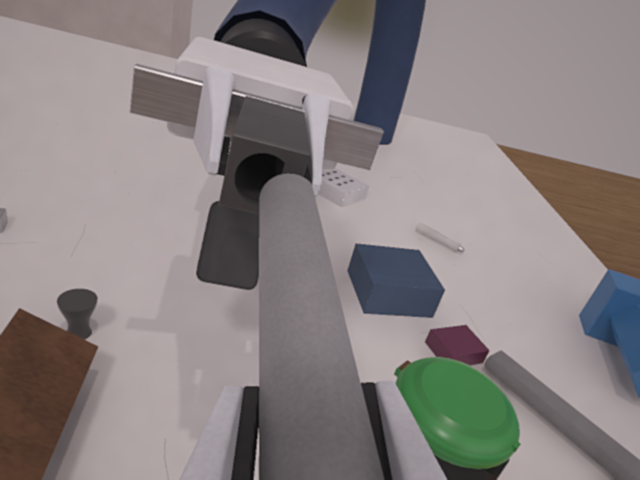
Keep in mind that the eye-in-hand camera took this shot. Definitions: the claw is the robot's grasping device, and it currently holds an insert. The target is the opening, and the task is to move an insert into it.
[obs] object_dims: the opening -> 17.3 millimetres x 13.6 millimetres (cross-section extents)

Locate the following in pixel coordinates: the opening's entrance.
(263, 180)
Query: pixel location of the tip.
(288, 199)
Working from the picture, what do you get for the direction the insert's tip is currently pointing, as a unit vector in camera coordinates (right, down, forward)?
[-0.11, -0.50, 0.86]
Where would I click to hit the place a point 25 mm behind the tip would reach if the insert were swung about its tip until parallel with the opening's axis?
(288, 241)
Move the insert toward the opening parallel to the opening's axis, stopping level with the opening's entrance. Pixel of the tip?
(288, 190)
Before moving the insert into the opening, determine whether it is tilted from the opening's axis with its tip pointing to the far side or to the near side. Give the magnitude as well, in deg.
0°
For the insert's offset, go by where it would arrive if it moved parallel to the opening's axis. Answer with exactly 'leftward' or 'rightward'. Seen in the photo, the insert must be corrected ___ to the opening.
leftward
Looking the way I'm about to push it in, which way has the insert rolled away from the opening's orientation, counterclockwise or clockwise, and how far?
Clockwise, 4°.
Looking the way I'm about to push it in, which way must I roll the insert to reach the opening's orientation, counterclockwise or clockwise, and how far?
Counterclockwise, 4°.
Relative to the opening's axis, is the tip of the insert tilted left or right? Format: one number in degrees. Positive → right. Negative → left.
-3
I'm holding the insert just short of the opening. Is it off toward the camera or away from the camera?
It's off away from the camera.
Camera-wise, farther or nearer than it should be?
Farther
